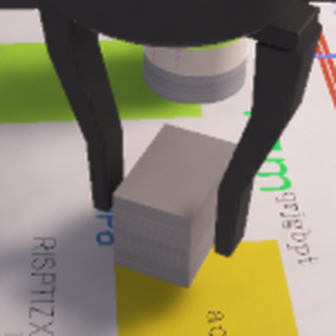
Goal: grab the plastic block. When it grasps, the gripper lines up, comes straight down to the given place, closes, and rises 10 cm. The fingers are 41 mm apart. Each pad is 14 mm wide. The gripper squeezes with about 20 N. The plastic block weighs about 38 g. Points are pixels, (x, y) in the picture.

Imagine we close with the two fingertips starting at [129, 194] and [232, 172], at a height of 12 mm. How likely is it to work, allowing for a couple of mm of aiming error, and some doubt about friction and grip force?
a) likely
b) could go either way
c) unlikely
c
